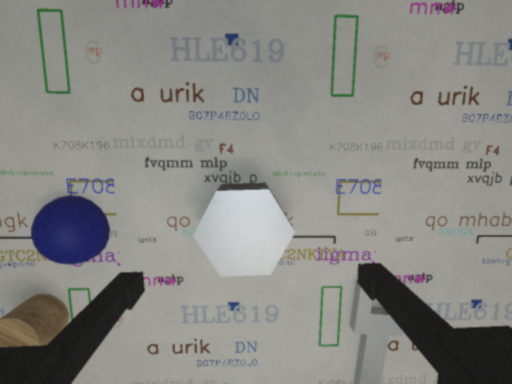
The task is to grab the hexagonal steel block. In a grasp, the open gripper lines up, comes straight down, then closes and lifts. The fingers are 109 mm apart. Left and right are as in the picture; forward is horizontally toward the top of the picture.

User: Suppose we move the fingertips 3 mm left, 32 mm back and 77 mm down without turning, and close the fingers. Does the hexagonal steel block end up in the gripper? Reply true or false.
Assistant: false
